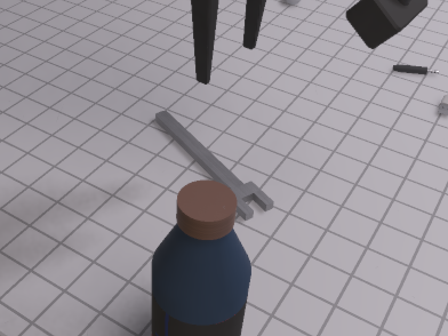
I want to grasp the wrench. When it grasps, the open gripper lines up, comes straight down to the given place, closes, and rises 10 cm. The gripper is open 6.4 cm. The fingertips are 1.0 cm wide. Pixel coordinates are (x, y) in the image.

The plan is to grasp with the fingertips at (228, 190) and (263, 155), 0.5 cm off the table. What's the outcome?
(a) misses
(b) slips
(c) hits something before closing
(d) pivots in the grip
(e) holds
c
